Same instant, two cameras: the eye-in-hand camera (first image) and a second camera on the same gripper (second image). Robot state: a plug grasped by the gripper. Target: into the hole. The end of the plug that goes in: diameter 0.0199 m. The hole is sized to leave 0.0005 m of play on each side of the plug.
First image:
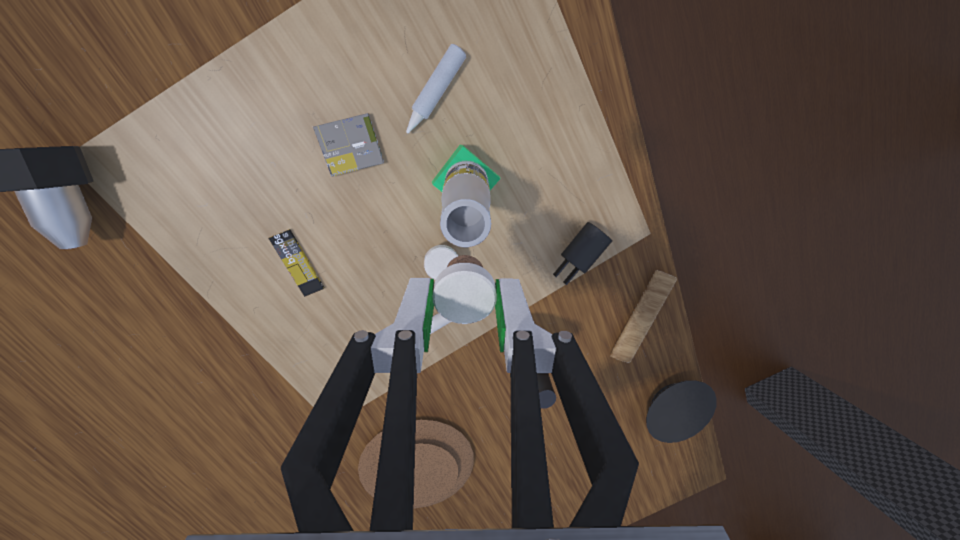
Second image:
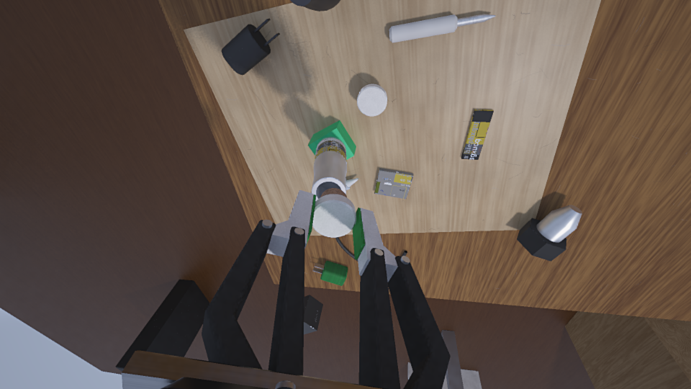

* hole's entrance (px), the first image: (465, 224)
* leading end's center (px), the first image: (464, 271)
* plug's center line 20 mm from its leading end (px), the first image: (464, 294)
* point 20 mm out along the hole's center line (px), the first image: (465, 239)
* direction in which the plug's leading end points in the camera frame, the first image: [-0.03, -0.51, 0.86]
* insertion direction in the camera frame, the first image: [-0.03, -0.48, 0.88]
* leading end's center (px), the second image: (333, 199)
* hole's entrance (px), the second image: (329, 192)
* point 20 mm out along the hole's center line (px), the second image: (328, 207)
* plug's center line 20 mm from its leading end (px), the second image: (333, 216)
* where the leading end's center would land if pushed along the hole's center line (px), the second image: (334, 179)
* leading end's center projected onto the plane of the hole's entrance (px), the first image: (465, 246)
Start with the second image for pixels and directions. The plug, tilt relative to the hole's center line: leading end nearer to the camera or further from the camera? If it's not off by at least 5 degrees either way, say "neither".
neither
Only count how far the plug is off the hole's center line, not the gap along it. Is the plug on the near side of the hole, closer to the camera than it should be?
Yes
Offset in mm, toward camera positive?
12.6 mm
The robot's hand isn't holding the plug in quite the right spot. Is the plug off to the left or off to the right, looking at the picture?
It's off to the right.
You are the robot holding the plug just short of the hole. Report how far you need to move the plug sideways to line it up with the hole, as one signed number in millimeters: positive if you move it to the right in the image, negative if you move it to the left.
-3.8 mm
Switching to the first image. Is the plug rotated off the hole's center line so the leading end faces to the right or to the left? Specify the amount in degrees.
0 degrees
